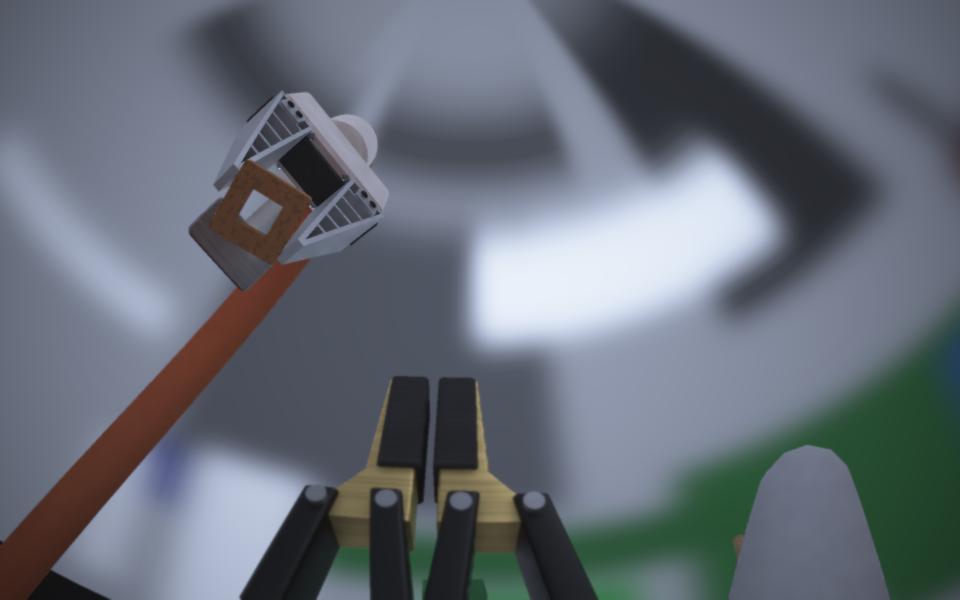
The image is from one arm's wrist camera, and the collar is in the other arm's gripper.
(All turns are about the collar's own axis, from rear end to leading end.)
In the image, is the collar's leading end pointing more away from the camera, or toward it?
toward
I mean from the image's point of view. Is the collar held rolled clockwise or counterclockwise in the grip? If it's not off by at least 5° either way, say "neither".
counterclockwise
